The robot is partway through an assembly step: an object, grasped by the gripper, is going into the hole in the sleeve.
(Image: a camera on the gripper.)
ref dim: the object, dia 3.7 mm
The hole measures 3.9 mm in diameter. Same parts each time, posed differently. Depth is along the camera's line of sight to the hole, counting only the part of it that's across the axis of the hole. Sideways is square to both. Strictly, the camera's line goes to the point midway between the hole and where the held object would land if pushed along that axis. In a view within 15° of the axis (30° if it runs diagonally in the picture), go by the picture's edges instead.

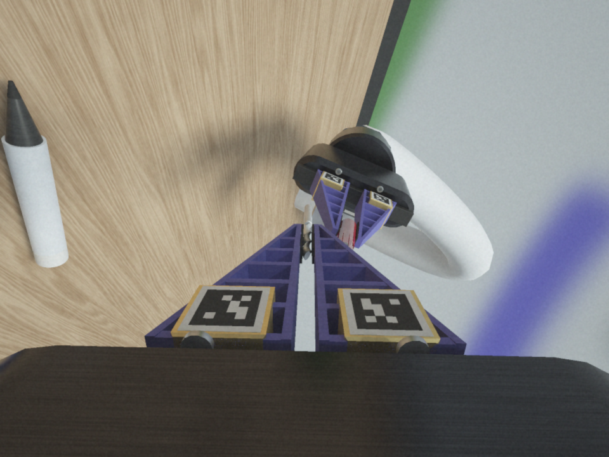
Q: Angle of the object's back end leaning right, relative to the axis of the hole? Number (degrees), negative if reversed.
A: 9

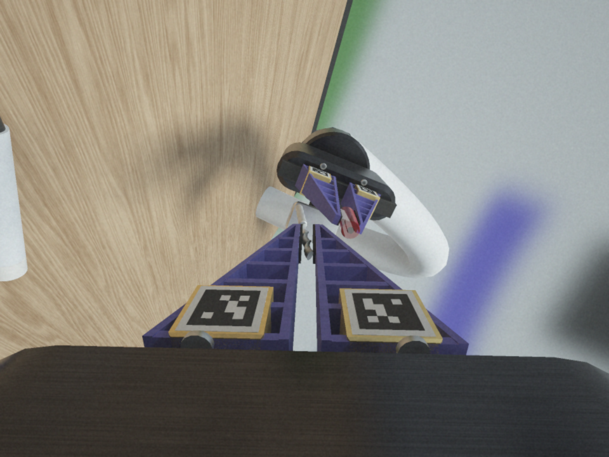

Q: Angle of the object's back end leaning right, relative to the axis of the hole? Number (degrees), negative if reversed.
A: 6

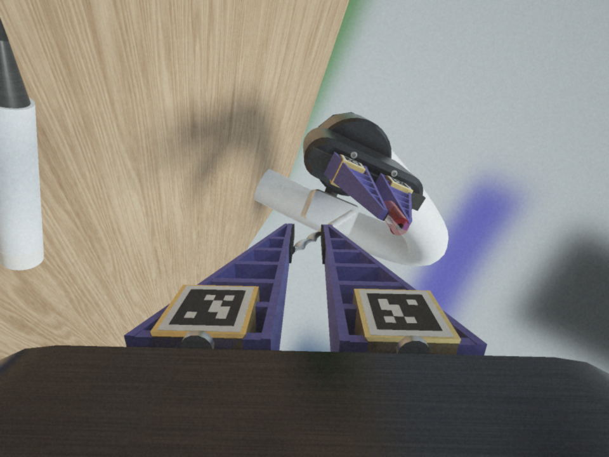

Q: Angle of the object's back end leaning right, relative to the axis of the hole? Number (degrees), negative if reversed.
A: -24
